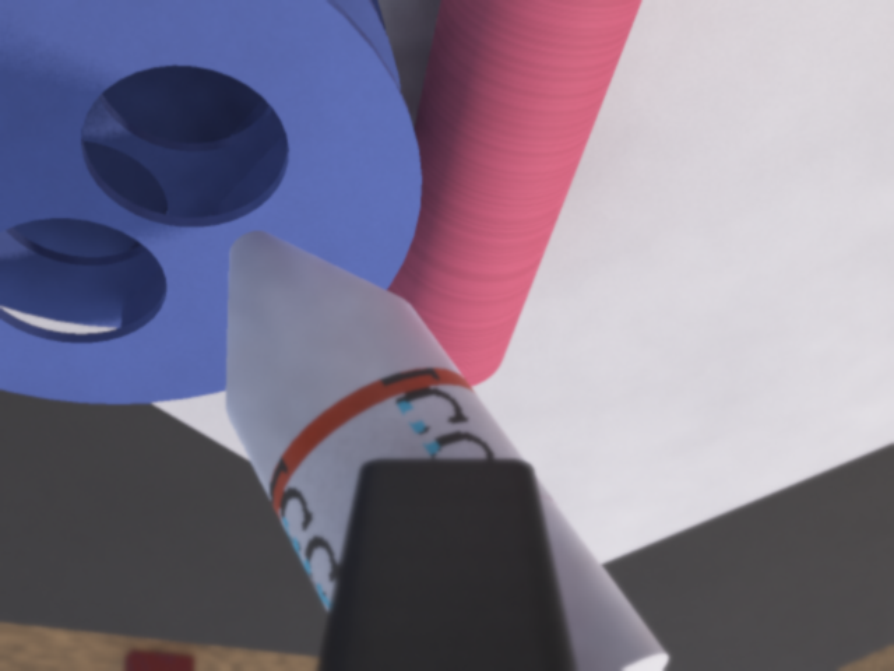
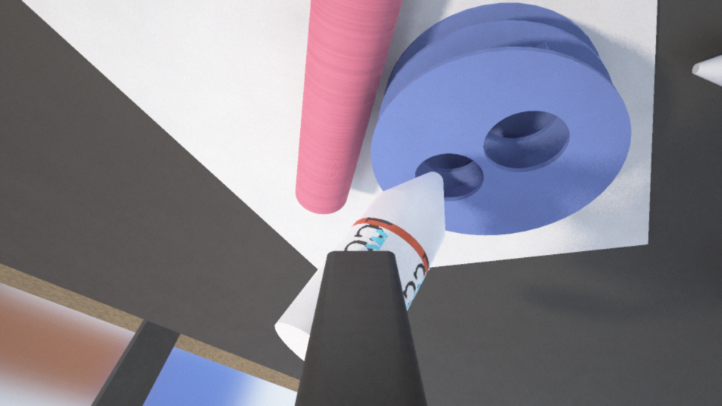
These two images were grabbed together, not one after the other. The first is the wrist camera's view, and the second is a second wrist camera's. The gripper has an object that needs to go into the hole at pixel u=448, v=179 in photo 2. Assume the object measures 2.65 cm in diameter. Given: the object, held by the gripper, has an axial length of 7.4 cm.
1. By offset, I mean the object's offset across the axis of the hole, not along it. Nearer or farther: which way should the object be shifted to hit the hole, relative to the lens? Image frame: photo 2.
Farther

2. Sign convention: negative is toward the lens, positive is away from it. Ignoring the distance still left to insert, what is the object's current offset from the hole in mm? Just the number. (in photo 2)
-10.3

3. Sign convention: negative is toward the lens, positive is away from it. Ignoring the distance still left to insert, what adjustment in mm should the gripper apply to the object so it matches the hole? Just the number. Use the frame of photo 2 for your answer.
10.3

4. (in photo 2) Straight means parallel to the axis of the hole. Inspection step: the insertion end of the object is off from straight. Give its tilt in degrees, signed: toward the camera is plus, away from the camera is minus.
-5°

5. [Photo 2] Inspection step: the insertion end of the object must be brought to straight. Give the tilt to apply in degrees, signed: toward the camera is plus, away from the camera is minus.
5°

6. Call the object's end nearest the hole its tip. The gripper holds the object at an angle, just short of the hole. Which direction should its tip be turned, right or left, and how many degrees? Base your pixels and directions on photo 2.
Left, 19 degrees

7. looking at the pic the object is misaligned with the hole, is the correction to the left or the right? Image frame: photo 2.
to the right

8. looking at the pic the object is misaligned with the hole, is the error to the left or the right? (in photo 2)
to the left
